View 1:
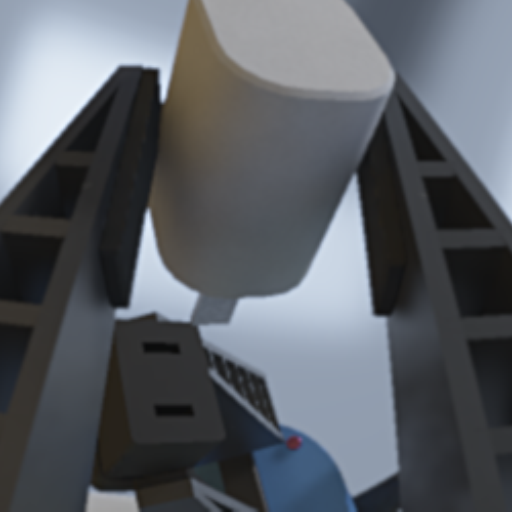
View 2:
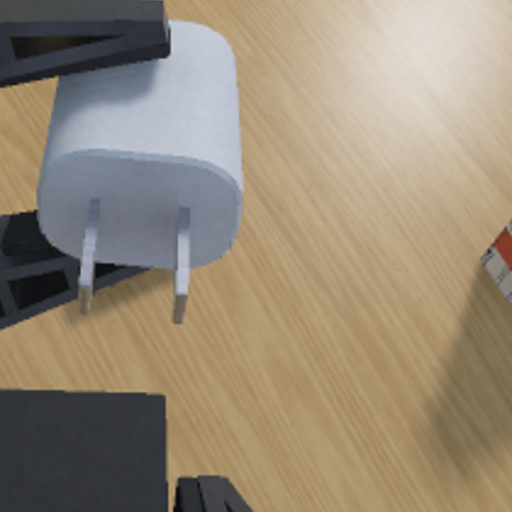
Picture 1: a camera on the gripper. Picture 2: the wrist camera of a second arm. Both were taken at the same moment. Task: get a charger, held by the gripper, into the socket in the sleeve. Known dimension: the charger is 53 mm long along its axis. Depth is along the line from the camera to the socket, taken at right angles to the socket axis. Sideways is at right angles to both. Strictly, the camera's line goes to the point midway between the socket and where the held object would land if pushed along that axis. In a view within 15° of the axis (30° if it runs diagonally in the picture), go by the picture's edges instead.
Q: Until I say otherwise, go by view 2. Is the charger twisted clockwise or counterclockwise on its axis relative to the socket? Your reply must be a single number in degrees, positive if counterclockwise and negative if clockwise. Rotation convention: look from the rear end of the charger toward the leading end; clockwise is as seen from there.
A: -1

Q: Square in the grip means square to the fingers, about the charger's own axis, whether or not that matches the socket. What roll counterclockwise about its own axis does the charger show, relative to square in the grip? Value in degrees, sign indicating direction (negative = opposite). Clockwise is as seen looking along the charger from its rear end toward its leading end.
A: 16

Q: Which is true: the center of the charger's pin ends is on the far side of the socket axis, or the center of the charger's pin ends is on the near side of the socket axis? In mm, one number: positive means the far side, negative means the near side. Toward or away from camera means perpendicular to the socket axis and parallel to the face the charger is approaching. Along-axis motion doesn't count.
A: -1.8

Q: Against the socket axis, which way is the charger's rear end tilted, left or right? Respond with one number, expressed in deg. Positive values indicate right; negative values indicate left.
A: 5

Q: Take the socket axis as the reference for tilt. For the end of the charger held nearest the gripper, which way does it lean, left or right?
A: right

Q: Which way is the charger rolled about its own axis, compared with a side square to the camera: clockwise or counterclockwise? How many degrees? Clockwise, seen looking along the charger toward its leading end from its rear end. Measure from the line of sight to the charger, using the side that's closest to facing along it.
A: 1 degree counterclockwise

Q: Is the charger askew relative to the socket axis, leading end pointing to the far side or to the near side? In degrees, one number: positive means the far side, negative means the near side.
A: -9

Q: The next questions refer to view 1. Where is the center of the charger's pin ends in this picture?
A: [201, 292]

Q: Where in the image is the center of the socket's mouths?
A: [167, 378]

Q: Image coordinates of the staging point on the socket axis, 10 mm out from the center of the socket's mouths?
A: [187, 352]

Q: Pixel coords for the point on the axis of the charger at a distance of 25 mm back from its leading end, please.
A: [237, 187]

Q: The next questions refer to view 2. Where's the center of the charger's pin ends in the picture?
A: [131, 306]

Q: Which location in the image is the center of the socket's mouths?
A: [61, 417]

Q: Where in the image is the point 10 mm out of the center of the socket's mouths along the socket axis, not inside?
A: [63, 347]

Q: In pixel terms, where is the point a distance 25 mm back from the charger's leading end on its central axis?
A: [141, 178]

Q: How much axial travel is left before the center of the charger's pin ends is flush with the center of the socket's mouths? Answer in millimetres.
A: 15.2 mm

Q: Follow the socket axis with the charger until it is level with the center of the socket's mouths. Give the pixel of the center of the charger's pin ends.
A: [132, 413]

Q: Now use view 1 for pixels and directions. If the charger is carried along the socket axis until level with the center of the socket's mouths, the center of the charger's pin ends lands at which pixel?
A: [170, 336]
